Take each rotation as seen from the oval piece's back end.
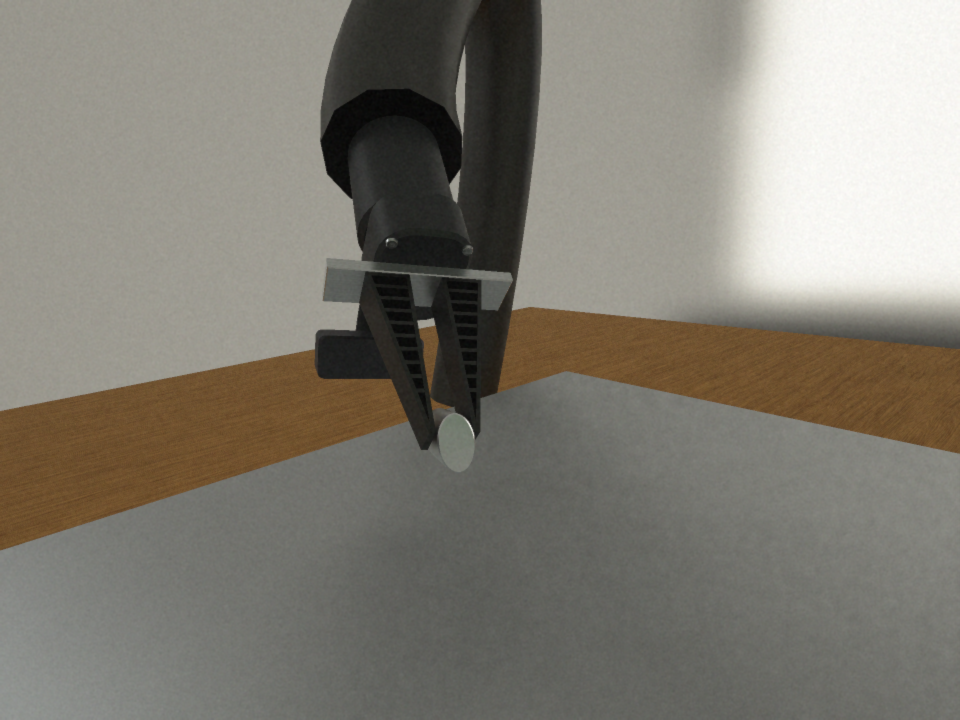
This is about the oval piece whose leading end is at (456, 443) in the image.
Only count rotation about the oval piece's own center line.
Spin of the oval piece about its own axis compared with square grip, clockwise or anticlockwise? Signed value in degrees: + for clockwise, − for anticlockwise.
+7.6
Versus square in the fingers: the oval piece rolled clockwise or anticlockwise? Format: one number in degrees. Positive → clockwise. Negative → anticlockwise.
+7.6
